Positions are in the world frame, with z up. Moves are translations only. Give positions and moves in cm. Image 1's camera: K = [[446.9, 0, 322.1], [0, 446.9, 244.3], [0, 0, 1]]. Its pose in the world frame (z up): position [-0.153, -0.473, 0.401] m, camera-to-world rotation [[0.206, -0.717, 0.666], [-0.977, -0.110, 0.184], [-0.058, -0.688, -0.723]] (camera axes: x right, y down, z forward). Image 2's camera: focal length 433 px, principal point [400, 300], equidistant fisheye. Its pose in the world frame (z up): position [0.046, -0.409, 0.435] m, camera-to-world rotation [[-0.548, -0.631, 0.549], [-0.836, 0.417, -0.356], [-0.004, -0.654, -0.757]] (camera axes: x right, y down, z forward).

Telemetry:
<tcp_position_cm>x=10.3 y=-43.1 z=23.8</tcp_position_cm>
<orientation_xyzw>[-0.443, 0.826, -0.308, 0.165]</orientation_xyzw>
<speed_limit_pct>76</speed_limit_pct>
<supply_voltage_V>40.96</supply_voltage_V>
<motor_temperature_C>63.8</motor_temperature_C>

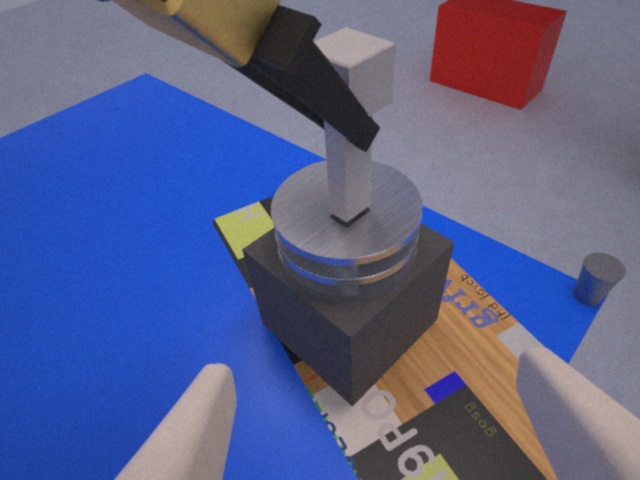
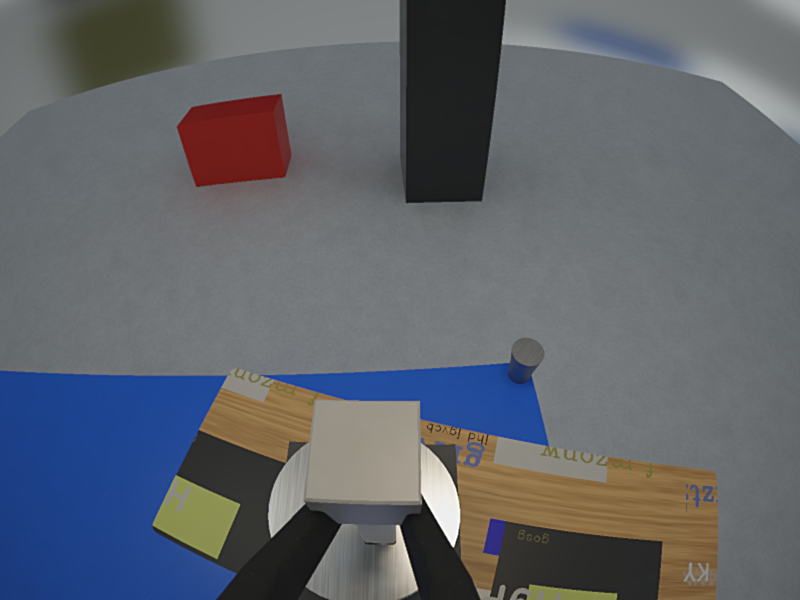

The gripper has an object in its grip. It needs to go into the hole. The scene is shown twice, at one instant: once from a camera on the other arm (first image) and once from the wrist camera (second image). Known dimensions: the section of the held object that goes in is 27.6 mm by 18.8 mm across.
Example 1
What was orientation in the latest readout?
[-0.443, 0.826, -0.308, 0.165]
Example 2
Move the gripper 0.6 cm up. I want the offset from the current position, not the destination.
x=0.0 y=0.0 z=0.6
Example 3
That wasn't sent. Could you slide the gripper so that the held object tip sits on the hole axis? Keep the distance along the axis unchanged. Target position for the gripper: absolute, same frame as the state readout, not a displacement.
x=10.3 y=-43.1 z=23.8
